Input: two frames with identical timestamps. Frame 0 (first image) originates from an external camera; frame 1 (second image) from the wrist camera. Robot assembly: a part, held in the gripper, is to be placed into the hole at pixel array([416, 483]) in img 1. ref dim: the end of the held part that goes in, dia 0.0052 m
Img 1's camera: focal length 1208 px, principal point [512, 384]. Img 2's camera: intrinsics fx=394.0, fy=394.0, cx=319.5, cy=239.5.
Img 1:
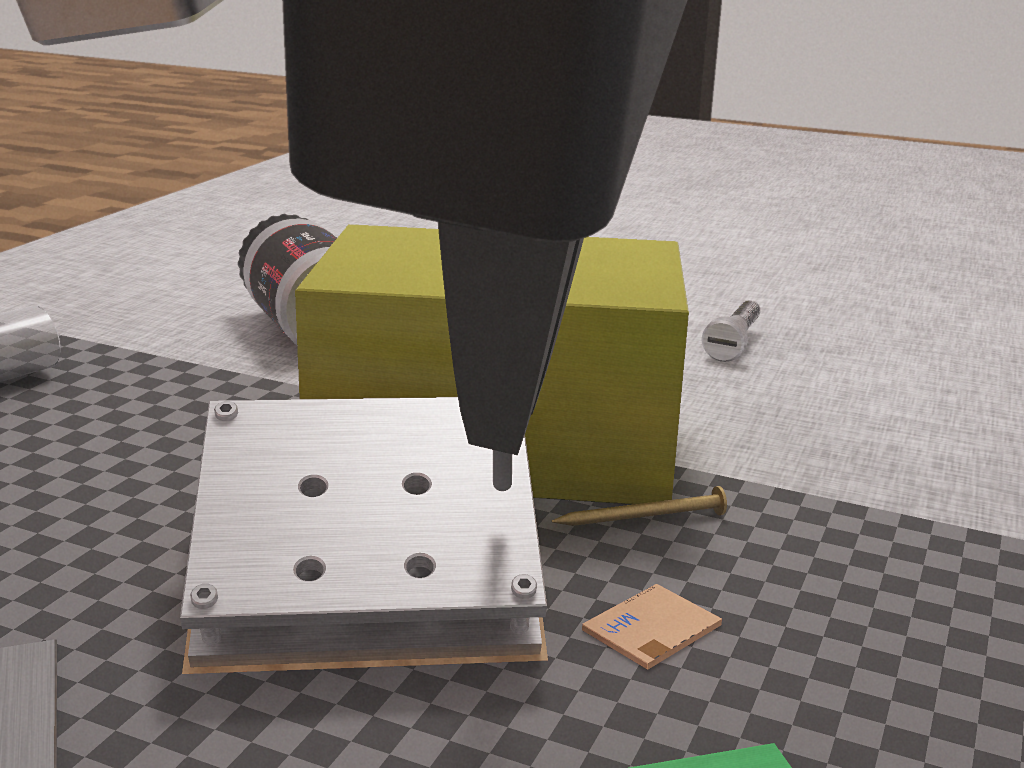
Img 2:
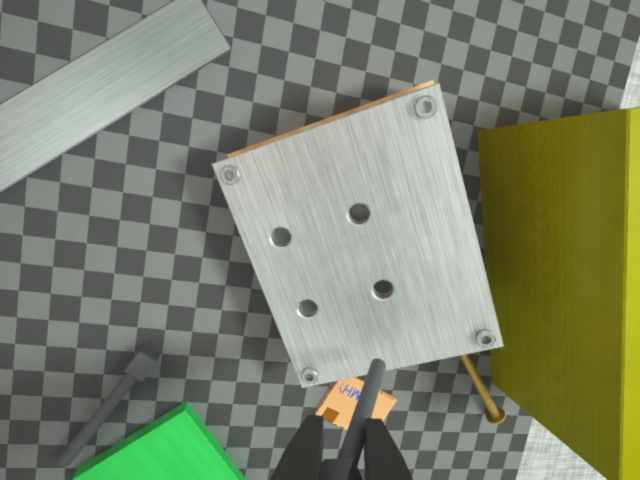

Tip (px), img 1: [502, 483]
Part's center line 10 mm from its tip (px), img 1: [502, 463]
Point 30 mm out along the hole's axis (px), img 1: [418, 406]
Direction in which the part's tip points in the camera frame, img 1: [-0.01, 0.59, 0.81]
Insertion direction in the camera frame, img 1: [-0.06, 0.72, 0.69]
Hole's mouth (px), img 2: [383, 290]
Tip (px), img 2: [378, 365]
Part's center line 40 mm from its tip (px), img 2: [350, 453]
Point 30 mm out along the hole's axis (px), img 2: [385, 335]
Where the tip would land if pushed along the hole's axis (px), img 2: [378, 350]
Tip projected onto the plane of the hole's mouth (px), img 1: [500, 504]

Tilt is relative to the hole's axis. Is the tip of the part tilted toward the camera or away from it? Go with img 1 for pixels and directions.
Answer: away

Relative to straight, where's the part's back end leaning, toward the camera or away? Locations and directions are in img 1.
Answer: It's leaning toward the camera.

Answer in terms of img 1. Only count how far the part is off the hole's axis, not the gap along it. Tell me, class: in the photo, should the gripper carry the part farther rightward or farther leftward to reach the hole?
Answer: It should carry it farther leftward.

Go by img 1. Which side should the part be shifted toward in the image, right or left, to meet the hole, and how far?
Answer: Left, 23.3 mm

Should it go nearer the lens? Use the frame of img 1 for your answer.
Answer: No
